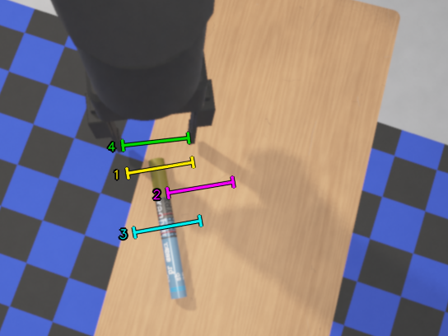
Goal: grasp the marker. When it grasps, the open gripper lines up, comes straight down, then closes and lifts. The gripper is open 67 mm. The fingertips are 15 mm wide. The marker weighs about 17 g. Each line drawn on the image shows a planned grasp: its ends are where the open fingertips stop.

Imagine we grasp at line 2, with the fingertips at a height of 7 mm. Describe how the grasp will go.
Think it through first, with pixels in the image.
Open fingertips: (167, 193) and (233, 182)
Way in: a finger hits the marker at (164, 196).
Answer: A finger hits the marker on the way in.
